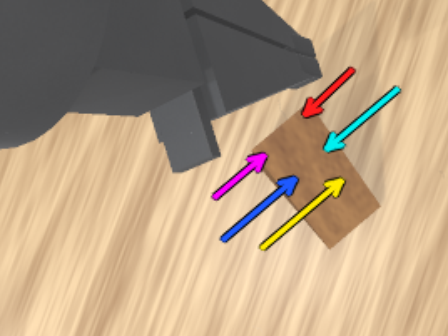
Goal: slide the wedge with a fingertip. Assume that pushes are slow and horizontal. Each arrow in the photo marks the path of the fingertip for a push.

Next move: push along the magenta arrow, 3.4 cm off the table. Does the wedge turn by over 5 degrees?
Yes
